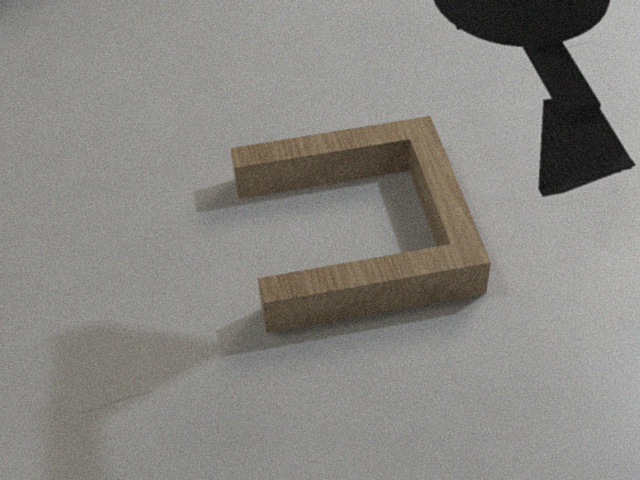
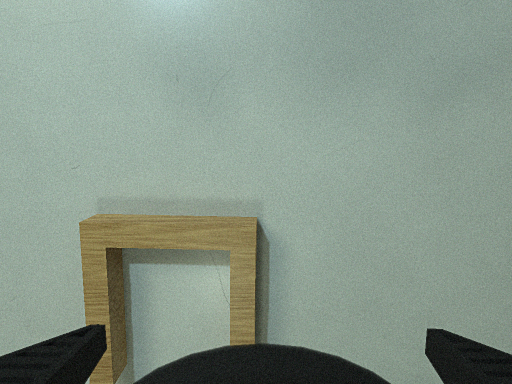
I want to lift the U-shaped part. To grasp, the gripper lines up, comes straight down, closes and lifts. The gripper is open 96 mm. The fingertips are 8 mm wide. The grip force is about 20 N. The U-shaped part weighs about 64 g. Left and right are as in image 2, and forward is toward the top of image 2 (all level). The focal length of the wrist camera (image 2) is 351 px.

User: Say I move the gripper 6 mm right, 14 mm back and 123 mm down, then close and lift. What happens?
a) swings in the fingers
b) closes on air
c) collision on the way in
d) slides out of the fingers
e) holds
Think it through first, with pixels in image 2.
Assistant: Open fingertips: [200, 250] and [347, 251]
Their height above the table: 6 mm
Way in: clear.
The fingers overlap it by 17 mm from their tips.
Width at the pads: 15 mm
Once gripped, the pads press on it head-on.
Weight: about 64 g
Center of mass: [173, 283], 51 mm horizontally from the middle of where it's gripped
The pads can hold that.
Answer: e
